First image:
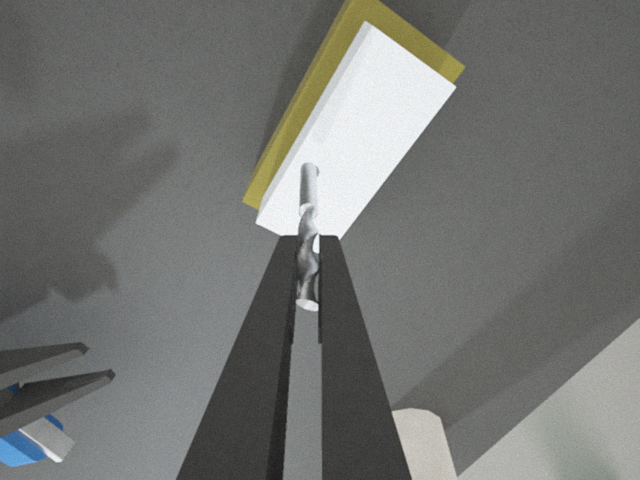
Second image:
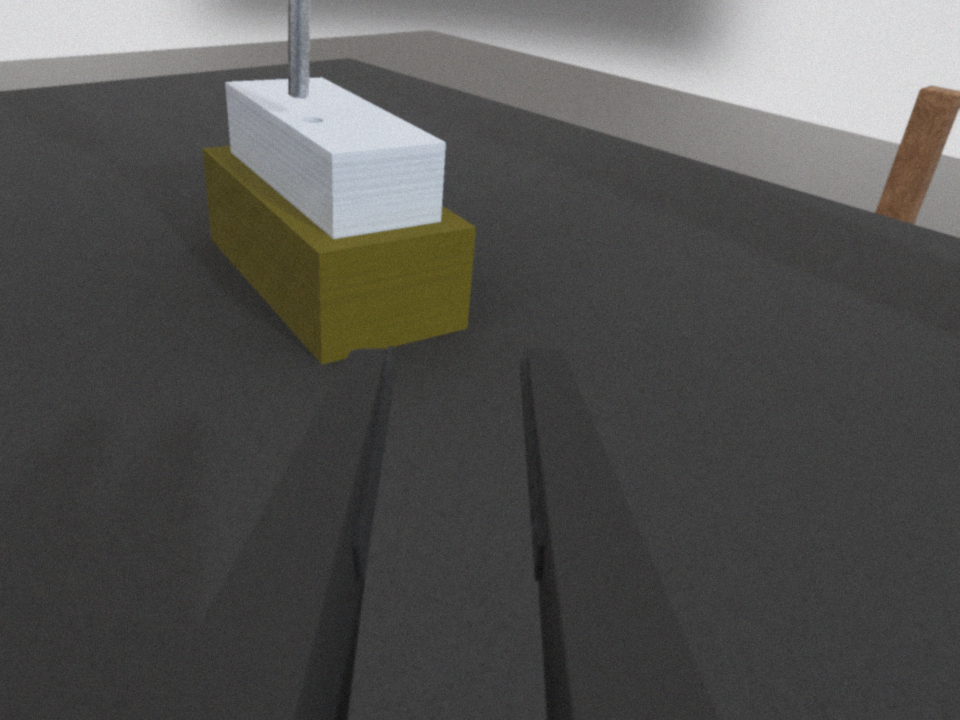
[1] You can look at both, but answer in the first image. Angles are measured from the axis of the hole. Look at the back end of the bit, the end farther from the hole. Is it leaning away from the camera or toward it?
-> Away

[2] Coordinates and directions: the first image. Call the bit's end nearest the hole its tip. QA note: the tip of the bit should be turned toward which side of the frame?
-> Right

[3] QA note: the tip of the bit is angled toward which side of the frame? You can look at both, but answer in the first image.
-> Left

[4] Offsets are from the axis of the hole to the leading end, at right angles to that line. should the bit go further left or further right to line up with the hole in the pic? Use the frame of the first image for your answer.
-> further right

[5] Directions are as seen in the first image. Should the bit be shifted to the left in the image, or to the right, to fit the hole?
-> It should be shifted to the right.

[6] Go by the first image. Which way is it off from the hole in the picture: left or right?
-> Left

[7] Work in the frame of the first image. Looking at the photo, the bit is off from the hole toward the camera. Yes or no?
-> Yes

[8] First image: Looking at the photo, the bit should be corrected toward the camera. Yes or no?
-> No

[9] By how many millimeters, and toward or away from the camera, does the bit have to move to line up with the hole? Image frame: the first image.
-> 4.1 mm away from the camera.
